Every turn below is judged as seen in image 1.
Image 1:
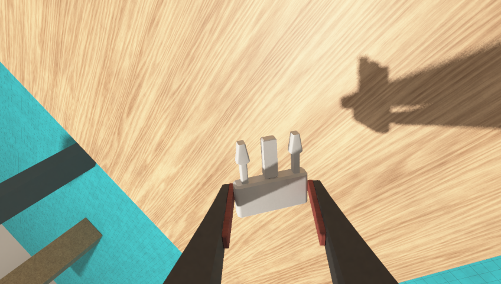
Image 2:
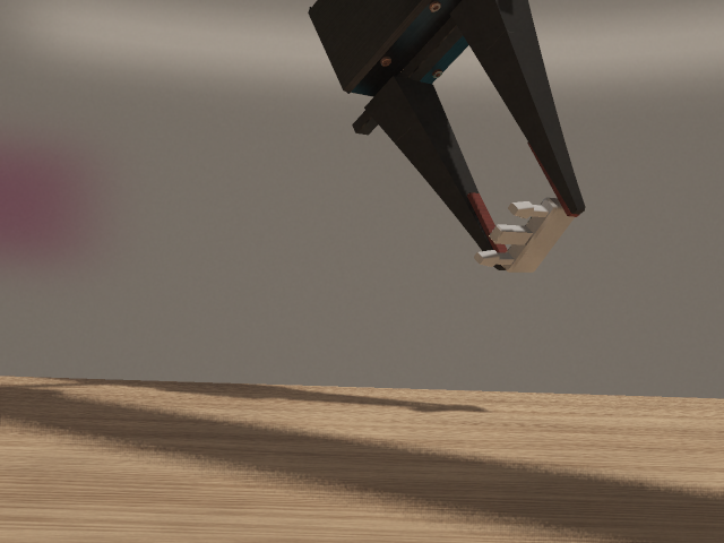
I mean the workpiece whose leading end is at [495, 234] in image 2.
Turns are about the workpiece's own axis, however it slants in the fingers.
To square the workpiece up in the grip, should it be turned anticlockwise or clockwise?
Clockwise
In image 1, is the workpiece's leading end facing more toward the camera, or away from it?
Toward
